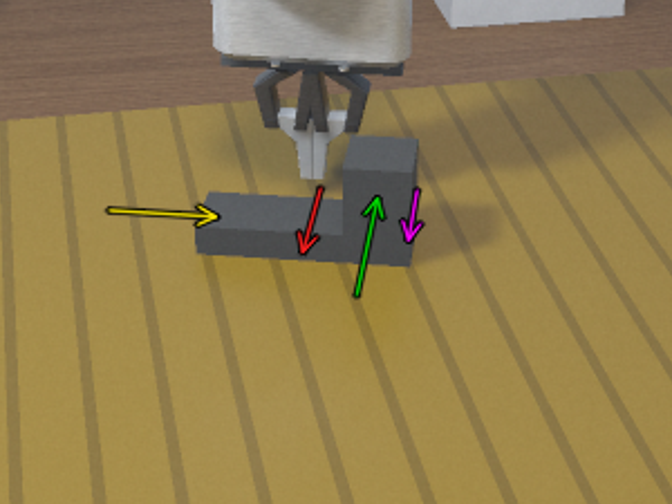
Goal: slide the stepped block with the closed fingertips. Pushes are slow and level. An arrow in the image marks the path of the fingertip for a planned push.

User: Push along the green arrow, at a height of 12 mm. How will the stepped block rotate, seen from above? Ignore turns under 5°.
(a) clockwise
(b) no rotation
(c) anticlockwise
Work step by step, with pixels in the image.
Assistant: The push goes from [356, 295] to [377, 198].
In the image, it goes mostly up.
The center of mass is at [338, 211]. Projected to the push's height, it's at [338, 222].
The push's line passes right of the center of mass.
Pushing up, right of the center of mass, turns it counterclockwise.
Answer: c
